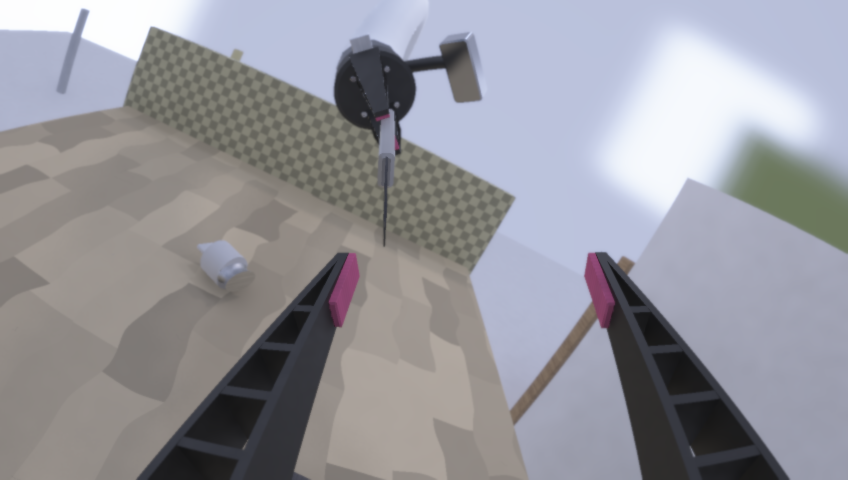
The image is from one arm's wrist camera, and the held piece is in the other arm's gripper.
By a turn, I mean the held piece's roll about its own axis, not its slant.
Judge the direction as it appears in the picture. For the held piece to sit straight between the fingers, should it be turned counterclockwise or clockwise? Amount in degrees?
Counterclockwise, 18°

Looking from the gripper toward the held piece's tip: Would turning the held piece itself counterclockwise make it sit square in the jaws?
No

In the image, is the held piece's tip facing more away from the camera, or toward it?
Toward
